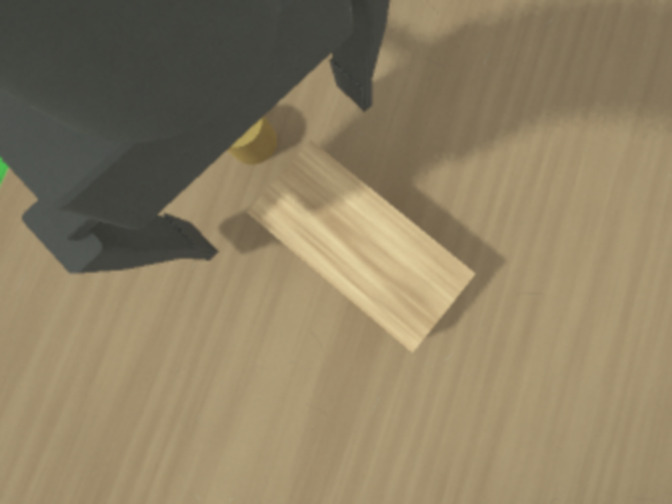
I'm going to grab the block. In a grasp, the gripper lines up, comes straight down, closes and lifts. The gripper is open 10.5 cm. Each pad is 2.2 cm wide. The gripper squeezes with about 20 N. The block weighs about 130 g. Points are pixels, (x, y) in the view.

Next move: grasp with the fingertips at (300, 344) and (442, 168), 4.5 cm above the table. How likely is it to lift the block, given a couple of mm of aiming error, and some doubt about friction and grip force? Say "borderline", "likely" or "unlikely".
borderline
